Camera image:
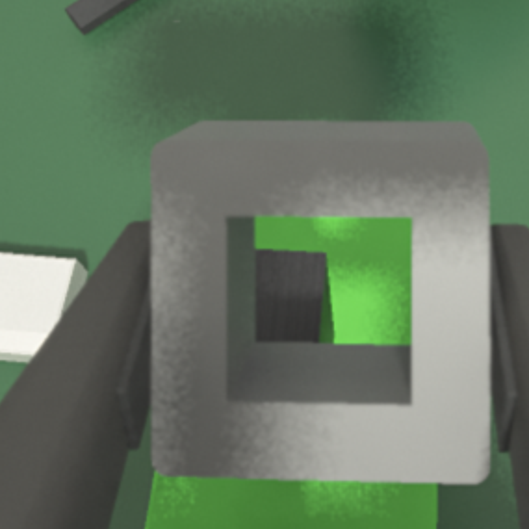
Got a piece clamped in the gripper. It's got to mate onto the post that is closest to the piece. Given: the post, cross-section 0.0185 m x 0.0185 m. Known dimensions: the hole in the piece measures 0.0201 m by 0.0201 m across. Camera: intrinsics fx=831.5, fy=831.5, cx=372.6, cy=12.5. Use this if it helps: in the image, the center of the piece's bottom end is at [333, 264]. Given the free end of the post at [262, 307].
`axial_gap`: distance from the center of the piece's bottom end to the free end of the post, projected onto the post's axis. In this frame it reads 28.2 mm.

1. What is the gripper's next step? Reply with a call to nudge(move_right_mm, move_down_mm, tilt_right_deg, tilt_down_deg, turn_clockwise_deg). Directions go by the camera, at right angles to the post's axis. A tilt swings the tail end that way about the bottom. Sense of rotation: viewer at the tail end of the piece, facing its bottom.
nudge(-11.8, -1.4, 3, -33, 3)

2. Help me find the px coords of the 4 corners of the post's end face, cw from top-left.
[212, 245], [326, 252], [316, 374], [193, 367]

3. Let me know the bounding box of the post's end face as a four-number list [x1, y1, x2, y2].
[193, 245, 326, 374]

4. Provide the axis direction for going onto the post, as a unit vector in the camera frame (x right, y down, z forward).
[-0.02, 0.55, 0.84]

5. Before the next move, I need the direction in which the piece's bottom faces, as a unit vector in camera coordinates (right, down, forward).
[0.05, 0.00, 1.00]

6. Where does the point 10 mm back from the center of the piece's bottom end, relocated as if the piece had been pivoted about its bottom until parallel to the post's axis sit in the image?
[331, 239]

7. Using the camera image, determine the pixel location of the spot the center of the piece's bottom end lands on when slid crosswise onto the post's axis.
[241, 253]
